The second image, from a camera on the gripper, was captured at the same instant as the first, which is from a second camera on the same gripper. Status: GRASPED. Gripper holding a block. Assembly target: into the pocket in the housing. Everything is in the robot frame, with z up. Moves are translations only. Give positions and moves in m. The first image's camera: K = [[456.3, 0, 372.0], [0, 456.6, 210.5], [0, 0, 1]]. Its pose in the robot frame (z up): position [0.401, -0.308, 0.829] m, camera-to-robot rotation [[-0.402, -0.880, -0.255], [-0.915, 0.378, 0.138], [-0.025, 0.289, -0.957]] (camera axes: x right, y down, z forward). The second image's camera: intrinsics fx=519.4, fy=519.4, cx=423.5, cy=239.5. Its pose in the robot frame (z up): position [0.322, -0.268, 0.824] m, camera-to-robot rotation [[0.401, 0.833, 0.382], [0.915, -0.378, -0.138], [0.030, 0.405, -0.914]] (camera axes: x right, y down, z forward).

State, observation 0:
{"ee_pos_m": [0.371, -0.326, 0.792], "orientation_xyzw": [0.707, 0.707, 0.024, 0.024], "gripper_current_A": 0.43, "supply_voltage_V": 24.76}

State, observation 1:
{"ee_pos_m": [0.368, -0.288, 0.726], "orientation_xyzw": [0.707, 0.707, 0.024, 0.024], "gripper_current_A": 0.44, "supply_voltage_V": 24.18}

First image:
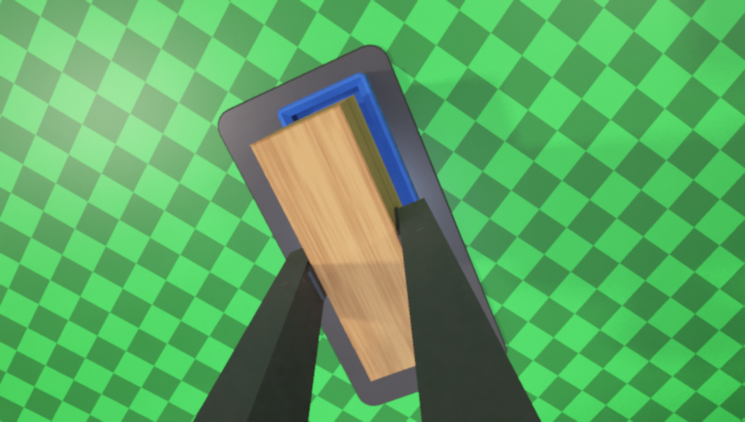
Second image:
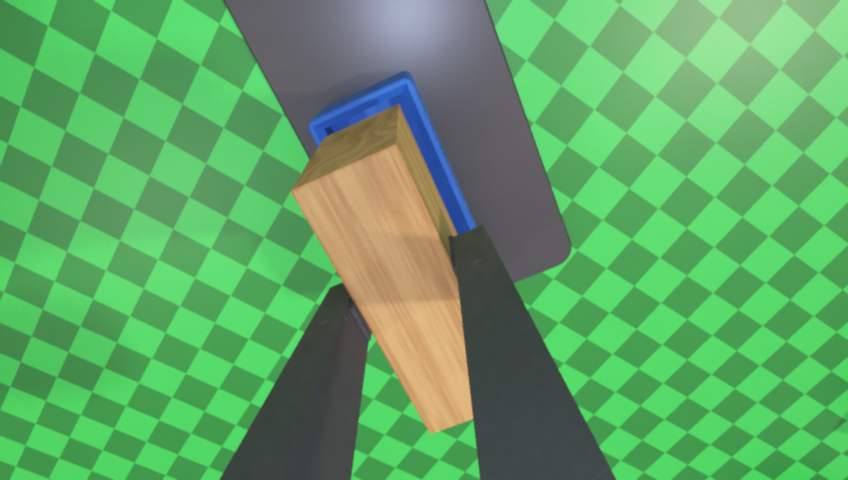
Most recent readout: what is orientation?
[0.707, 0.707, 0.024, 0.024]
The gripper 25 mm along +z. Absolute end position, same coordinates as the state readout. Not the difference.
[0.368, -0.288, 0.751]
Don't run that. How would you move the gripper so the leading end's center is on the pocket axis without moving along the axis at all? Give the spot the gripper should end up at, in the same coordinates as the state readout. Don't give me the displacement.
[0.369, -0.288, 0.726]
